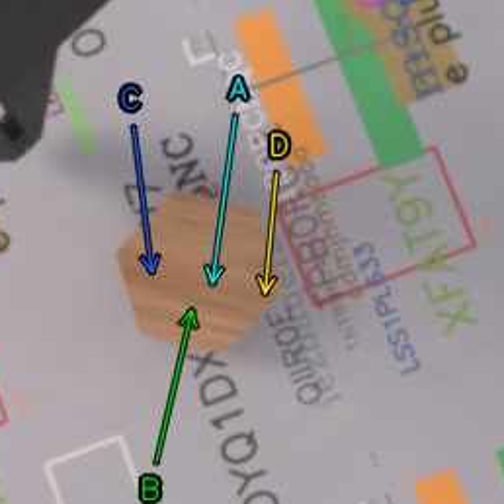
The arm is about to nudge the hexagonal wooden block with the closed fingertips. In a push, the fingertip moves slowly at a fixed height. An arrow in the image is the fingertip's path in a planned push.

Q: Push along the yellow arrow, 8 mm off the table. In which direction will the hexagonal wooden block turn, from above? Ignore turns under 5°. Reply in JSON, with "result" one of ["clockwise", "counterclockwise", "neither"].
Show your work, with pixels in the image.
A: The push goes from (276, 172) to (265, 293).
In the image, it goes mostly down.
The center of mass is at (199, 273).
The push's line passes right of the center of mass.
Pushing down, right of the center of mass, turns it clockwise.
Answer: {"result": "clockwise"}
